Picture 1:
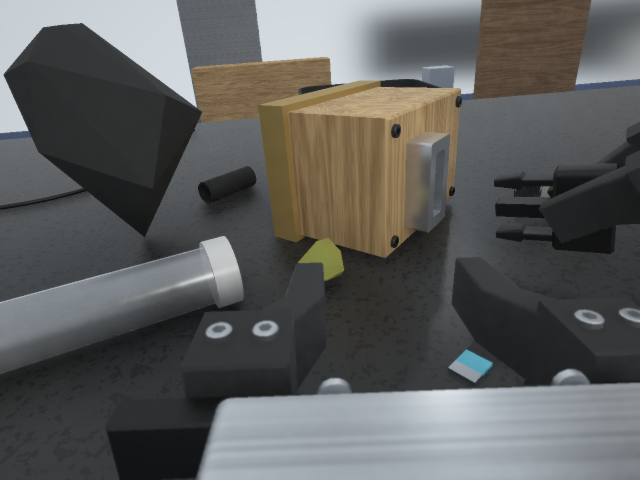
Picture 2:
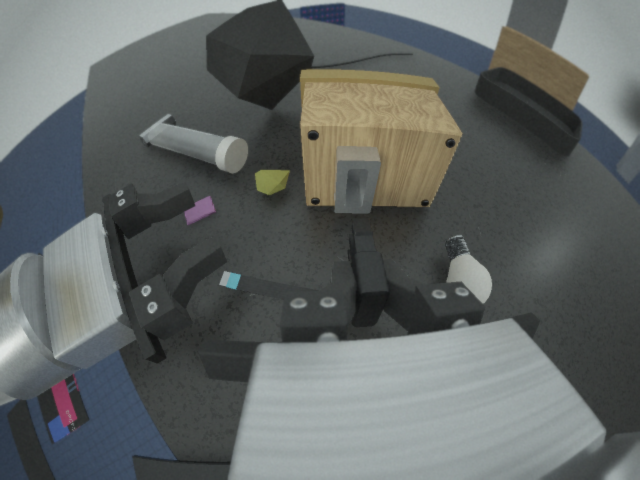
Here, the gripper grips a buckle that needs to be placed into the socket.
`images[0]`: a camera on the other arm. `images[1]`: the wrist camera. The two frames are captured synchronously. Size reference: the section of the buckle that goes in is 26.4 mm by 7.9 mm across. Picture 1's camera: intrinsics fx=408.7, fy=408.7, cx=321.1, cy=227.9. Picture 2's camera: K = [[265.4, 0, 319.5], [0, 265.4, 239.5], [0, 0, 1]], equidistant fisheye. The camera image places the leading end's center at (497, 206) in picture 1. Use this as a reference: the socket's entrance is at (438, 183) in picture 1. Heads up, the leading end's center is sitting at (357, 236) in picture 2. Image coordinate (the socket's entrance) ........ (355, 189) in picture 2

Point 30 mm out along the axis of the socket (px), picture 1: (515, 195)
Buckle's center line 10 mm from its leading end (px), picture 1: (525, 207)
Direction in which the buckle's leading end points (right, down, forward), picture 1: [-0.81, -0.06, 0.58]
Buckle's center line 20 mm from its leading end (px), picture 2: (363, 273)
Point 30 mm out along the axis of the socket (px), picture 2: (360, 241)
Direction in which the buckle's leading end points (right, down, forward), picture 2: [-0.03, -0.76, 0.65]
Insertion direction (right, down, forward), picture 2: [0.01, -0.85, 0.53]
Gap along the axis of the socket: 24.1 mm
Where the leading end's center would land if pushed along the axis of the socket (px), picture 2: (354, 197)
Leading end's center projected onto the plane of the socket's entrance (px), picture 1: (437, 196)
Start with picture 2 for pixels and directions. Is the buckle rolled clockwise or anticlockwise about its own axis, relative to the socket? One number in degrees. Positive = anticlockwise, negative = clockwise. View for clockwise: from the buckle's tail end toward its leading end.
0
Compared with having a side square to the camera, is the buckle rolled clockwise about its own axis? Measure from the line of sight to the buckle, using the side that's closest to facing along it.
Yes
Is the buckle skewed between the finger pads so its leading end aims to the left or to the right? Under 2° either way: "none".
none
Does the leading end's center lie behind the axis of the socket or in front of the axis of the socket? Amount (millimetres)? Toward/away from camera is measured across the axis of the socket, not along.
5.4 mm behind
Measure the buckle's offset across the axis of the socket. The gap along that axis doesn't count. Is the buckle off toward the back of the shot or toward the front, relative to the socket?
Toward the back
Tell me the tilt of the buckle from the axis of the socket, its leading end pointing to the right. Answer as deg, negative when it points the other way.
-4
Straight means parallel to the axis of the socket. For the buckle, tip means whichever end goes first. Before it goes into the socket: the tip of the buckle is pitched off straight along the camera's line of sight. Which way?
Away from the lens
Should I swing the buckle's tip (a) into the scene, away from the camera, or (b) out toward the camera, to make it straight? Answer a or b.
b
